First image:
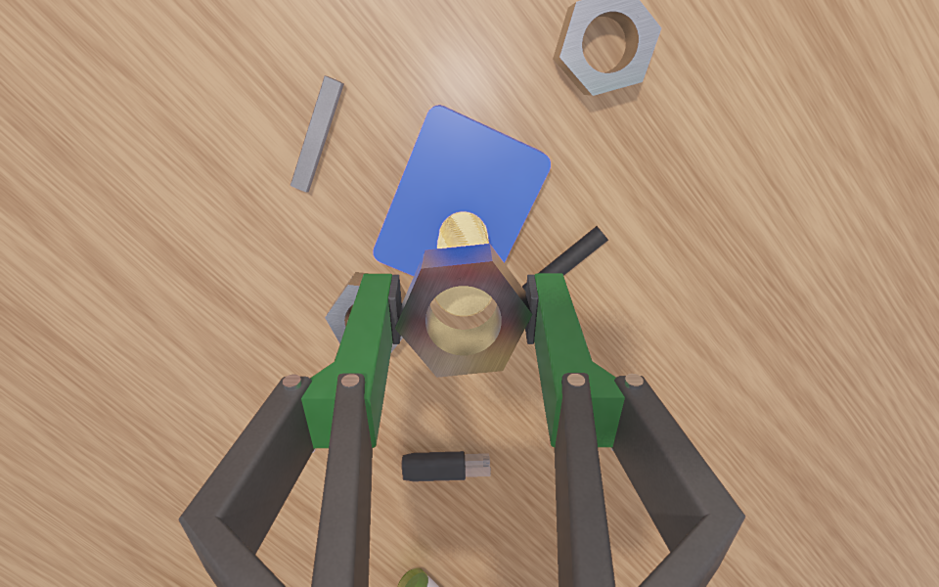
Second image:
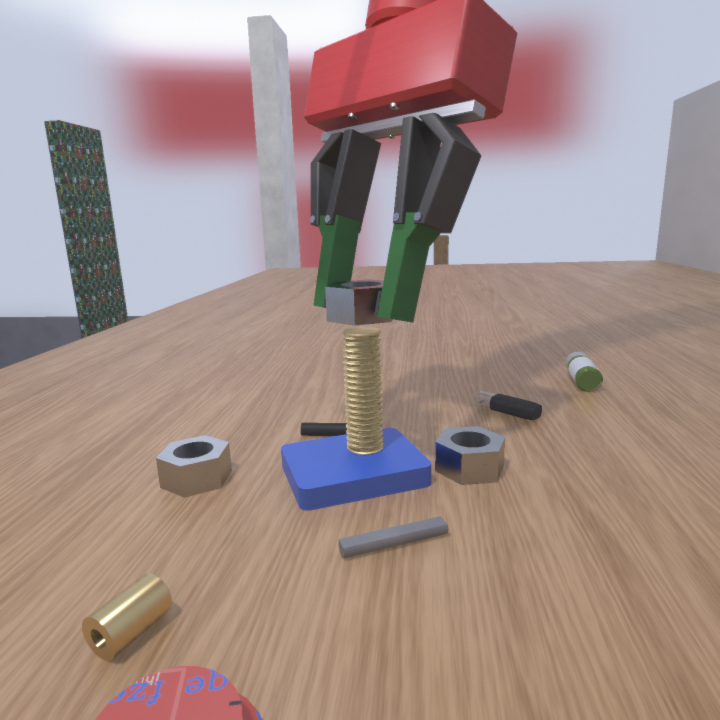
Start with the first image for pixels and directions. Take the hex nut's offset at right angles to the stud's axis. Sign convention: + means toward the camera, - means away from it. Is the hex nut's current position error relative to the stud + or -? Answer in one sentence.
The error is -.

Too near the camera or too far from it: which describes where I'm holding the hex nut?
Too far from it.

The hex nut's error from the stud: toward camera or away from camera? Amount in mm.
Away from camera, 1.0 mm.
